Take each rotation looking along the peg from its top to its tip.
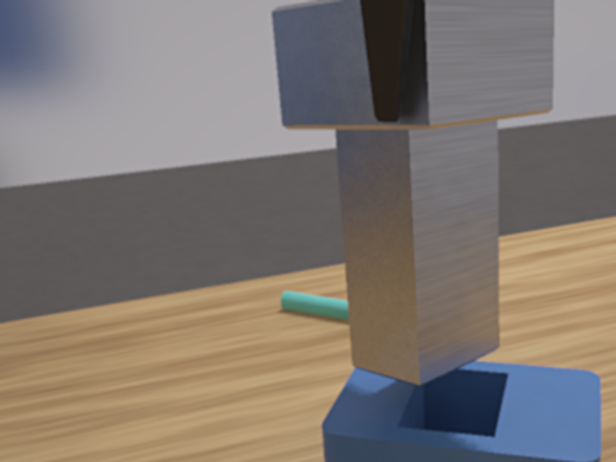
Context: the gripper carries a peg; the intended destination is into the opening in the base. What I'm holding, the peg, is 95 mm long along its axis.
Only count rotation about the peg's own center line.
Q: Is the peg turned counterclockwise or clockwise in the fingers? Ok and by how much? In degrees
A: Clockwise, 28.8 degrees
